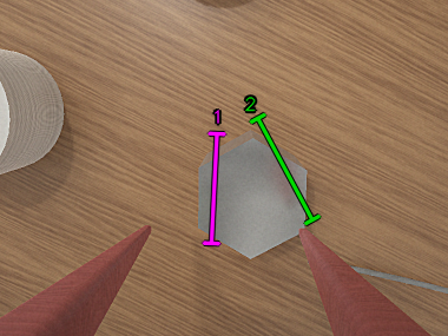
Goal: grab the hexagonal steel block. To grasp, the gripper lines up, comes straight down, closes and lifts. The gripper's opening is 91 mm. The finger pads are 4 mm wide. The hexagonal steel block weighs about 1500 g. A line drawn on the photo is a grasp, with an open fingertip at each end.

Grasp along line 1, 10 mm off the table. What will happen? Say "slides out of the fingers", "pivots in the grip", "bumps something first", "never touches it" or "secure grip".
slides out of the fingers
